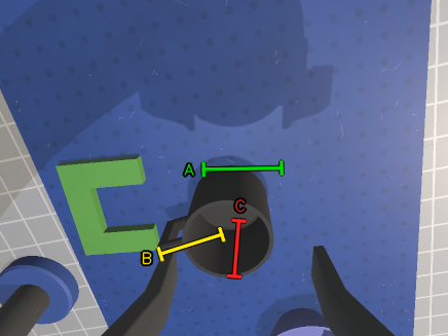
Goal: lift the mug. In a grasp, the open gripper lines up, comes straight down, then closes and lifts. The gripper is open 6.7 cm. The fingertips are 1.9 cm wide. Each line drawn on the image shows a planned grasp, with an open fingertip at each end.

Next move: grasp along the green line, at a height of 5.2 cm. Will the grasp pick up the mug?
No.
